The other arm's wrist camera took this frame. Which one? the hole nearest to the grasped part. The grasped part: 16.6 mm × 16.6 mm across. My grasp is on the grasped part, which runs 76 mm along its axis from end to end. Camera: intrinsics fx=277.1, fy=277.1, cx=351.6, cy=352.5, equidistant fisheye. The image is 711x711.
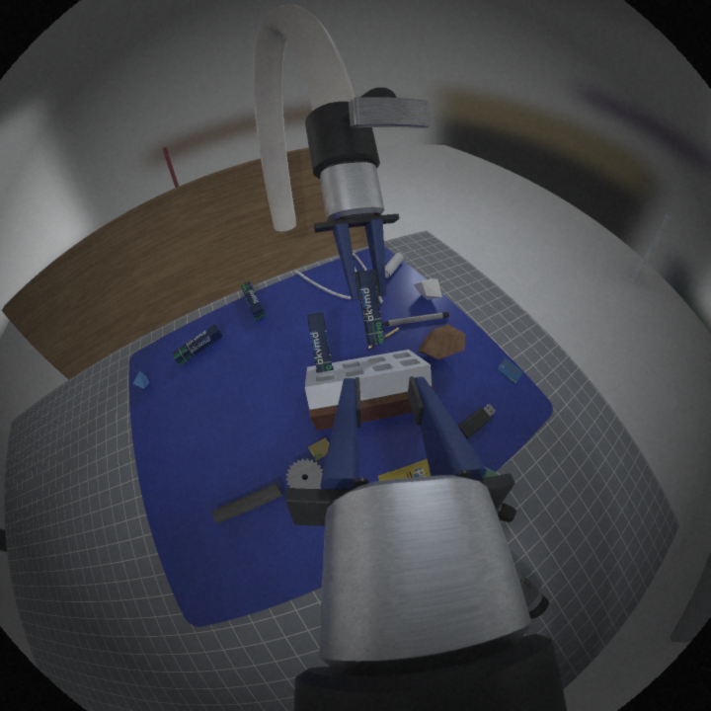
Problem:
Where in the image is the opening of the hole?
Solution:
(376, 360)

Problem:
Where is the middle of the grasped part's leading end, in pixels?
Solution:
(375, 342)

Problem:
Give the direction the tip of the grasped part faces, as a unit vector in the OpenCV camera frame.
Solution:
[0.16, 0.96, 0.25]

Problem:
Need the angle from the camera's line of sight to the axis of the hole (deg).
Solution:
74

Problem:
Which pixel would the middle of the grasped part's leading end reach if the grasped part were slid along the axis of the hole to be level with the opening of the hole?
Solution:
(377, 359)

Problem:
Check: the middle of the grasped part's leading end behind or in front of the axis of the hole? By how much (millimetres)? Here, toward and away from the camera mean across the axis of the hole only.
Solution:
Hard to tell from this view: probably between 13.0 mm in front and 3.0 mm behind. A closer look or another angle would help.

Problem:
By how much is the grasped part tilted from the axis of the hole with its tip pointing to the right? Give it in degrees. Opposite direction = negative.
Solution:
1

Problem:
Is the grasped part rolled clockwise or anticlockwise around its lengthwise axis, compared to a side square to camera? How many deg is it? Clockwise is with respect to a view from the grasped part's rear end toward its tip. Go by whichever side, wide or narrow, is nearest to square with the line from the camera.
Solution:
Unclear from this view: probably between 5 degrees clockwise and 25 degrees anticlockwise. A closer look or another angle would help.

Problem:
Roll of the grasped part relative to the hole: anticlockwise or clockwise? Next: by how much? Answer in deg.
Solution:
Hard to tell from this view: probably between 24 degrees clockwise and 7 degrees anticlockwise. I'd look again from closer, or from another side.

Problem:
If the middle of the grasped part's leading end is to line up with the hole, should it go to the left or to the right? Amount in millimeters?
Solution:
1.2 mm left
